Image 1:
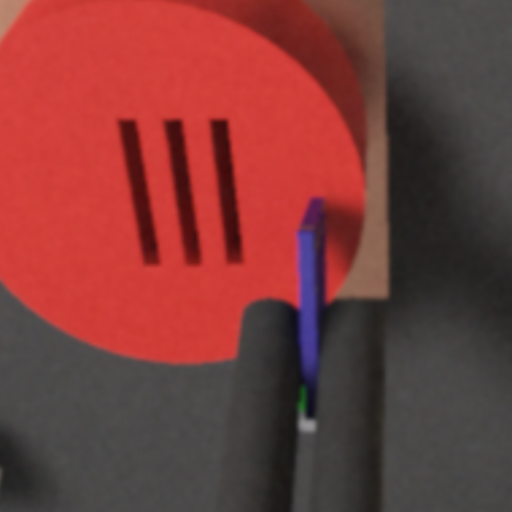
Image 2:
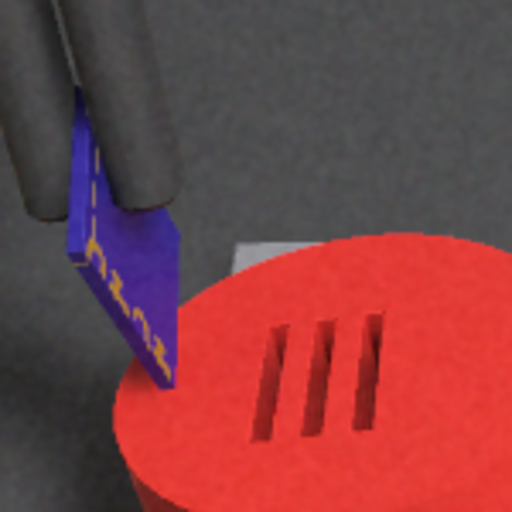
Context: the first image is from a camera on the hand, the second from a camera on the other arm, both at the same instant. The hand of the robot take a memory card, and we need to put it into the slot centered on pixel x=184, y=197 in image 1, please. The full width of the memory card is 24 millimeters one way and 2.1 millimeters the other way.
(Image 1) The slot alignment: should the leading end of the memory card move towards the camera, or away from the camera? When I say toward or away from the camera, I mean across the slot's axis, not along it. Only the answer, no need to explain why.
towards
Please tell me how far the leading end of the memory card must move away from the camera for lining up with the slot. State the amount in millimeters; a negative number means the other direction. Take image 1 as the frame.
-6.0
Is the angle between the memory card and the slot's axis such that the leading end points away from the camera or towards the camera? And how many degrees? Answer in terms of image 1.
away, 22°
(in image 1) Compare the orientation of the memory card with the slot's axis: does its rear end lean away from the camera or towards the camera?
towards
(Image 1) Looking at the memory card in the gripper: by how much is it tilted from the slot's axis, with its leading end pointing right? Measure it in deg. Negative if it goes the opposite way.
4
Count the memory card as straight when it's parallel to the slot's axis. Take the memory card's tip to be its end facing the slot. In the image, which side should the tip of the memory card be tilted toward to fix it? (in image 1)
Left
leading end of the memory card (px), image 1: (320, 276)
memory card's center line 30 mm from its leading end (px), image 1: (309, 325)
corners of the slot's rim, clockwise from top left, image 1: (163, 120), (182, 119), (203, 267), (186, 267)
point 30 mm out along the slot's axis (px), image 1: (149, 315)
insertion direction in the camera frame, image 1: [-0.01, -0.63, 0.78]
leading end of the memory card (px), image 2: (170, 312)
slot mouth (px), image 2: (318, 374)
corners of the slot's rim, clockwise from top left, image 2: (316, 319), (335, 317), (320, 434), (299, 436)
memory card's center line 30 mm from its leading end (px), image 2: (85, 175)
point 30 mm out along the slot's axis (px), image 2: (260, 172)
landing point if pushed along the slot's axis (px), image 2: (180, 339)
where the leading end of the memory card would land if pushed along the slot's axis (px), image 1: (321, 260)
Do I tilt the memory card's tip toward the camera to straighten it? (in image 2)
Yes.
